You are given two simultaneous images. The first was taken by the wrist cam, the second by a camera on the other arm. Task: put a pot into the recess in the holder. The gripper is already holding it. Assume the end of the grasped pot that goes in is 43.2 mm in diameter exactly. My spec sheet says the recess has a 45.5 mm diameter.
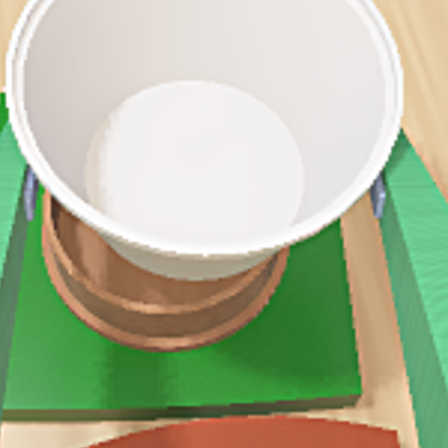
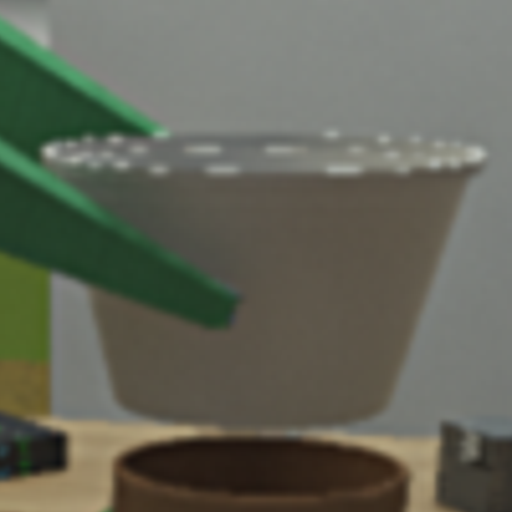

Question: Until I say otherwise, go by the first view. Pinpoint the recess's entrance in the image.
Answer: (164, 198)
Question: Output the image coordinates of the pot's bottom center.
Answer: (194, 174)
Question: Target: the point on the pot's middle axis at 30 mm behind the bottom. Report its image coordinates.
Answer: (203, 90)
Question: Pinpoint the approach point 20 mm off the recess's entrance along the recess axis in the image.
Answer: (163, 151)
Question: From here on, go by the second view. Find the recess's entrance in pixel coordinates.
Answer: (260, 463)
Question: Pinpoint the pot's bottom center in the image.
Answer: (250, 397)
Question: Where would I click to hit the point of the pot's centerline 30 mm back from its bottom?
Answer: (260, 195)
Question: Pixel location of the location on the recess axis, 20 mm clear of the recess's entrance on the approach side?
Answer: (267, 338)
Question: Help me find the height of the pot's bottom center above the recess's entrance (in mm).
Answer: 11.5 mm
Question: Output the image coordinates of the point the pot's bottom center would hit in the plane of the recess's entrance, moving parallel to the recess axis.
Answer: (247, 470)
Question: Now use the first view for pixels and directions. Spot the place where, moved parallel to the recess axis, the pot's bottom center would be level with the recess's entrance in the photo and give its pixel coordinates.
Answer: (193, 201)
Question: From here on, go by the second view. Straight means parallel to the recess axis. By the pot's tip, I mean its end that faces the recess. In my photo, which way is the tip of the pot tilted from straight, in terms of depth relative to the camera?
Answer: Away from the camera
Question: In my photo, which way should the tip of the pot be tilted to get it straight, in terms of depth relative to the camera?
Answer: Toward the camera
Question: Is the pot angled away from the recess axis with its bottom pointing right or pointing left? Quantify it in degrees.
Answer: 0 degrees
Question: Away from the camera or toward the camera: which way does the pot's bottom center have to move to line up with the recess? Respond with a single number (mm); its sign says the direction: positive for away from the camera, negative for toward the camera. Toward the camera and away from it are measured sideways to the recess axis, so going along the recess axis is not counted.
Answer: 5.3
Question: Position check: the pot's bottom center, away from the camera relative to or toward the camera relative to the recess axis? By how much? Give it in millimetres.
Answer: Toward, 5.3 mm
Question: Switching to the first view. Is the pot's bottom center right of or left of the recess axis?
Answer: Right
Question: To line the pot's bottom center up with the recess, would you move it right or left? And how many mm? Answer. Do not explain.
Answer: Left, 5.7 mm
